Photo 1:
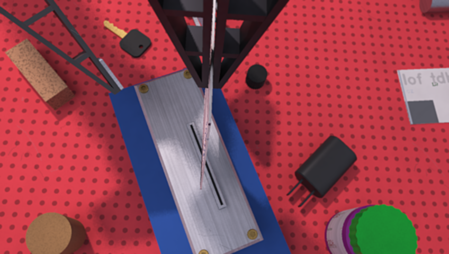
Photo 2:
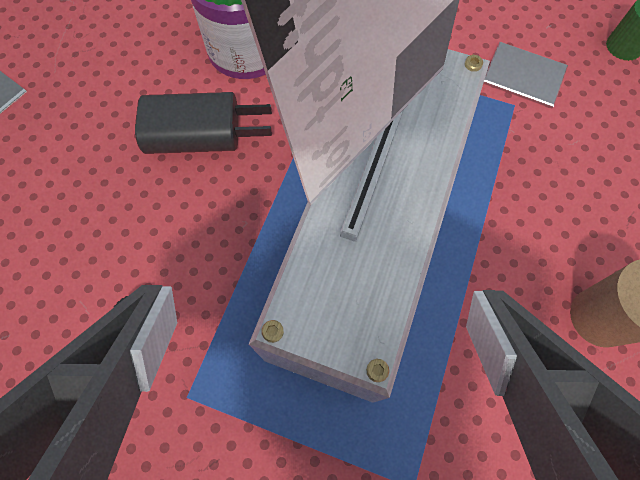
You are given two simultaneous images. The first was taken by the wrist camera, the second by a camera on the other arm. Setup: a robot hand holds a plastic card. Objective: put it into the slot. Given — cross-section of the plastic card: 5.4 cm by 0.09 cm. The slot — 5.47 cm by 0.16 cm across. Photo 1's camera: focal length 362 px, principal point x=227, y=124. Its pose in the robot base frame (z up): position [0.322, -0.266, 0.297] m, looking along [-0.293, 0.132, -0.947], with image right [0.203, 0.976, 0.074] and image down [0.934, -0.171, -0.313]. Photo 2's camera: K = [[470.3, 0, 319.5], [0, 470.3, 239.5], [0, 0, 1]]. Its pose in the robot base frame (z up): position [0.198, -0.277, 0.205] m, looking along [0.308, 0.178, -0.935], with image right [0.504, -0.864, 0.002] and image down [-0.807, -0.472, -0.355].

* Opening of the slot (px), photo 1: x=206, y=163
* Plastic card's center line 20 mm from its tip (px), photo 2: x=379, y=90
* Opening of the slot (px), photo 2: x=378, y=154

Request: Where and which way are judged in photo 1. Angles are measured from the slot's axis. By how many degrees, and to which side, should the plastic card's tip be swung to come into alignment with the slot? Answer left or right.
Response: 2 degrees, right
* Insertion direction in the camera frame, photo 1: [-0.07, 0.31, 0.95]
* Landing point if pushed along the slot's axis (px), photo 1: x=202, y=152
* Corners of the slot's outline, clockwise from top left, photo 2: x=399, y=89, x=404, y=91, x=353, y=227, x=348, y=225

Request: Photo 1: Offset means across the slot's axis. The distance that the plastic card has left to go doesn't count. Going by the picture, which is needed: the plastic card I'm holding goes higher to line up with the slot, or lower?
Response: lower

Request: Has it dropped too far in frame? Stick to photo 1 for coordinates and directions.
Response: No

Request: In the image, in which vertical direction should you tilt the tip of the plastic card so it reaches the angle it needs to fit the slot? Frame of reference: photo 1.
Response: Up

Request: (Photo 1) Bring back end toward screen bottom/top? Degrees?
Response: Toward screen bottom, 7°
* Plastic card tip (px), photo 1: x=202, y=143
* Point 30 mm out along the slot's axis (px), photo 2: x=391, y=94
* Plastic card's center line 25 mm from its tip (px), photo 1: x=204, y=125
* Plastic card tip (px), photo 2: x=377, y=134
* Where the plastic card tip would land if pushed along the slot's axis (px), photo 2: x=369, y=173

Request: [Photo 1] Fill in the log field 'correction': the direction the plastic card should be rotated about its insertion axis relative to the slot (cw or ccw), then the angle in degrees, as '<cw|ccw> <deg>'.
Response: ccw 23

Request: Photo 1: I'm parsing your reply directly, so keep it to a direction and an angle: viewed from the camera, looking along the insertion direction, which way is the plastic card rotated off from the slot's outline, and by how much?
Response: clockwise 23°
